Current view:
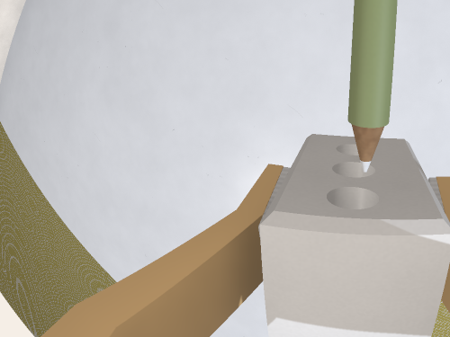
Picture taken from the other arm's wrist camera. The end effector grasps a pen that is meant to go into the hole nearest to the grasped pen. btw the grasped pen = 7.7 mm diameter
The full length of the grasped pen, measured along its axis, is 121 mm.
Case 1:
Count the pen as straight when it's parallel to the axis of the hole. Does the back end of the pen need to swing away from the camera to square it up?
Yes
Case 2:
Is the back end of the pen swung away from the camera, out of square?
No
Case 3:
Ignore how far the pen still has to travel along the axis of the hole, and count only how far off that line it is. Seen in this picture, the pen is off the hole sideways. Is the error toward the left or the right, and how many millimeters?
Toward the right, 2 mm
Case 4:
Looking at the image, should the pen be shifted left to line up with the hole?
Yes
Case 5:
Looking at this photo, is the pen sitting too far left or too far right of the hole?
It's sitting too far right.
